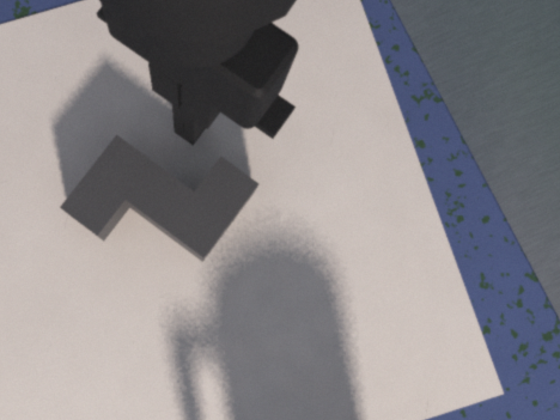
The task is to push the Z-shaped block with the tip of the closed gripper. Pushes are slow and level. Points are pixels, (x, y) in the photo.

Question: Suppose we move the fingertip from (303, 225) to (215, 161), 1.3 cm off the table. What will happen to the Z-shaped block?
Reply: It slides, and turns counterclockwise by about 25° (seen from above).
